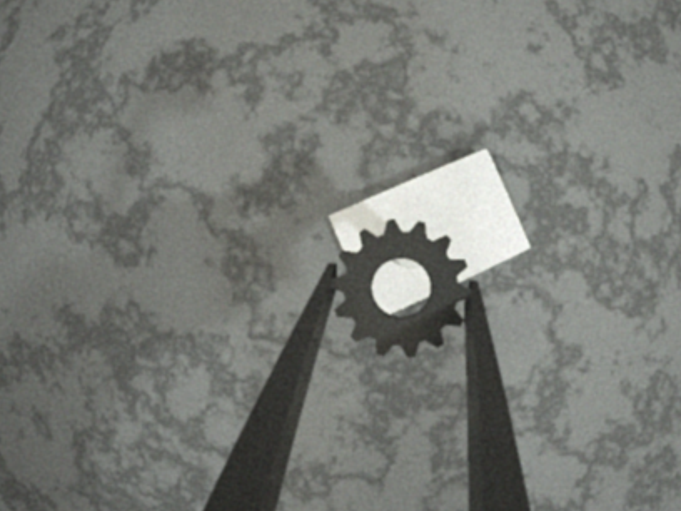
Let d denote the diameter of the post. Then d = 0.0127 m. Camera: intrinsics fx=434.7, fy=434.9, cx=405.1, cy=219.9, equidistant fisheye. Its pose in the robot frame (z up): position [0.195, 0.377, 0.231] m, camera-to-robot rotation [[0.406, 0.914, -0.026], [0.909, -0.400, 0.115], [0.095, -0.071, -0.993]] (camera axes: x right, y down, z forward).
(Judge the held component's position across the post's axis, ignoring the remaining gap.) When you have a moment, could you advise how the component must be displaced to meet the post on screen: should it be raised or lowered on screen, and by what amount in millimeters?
Raised, 10.1 mm
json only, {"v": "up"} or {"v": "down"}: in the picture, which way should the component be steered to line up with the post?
{"v": "up"}
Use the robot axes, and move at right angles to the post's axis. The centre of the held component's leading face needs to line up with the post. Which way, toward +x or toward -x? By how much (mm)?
-x, 6.3 mm
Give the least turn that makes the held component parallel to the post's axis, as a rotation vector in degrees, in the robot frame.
[-3, 5, 0]
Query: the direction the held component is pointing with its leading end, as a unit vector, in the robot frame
[0.08, 0.06, -0.99]
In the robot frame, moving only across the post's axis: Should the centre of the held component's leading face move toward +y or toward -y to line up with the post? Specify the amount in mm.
+y, 10.6 mm
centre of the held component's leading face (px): (401, 287)
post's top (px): (411, 252)
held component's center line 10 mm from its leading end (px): (401, 288)
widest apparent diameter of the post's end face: 34 px
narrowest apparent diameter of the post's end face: 33 px
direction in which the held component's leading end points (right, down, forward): [-0.01, 0.12, 0.99]
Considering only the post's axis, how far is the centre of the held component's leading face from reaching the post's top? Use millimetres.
Unclear from nearly end-on: probably 25 to 42 mm. A side view would help.
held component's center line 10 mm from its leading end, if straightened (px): (404, 290)
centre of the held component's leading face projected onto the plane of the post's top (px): (392, 279)
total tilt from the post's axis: 6 deg
